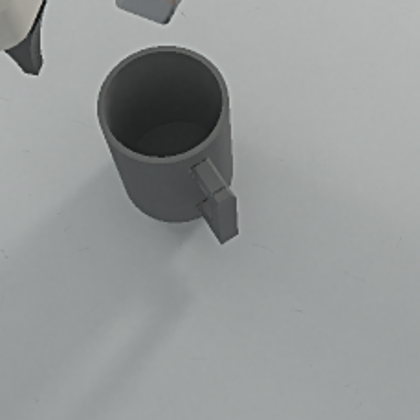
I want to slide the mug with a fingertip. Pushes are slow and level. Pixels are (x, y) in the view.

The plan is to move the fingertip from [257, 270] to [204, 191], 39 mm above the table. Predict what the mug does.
It slides along with almost no turn.
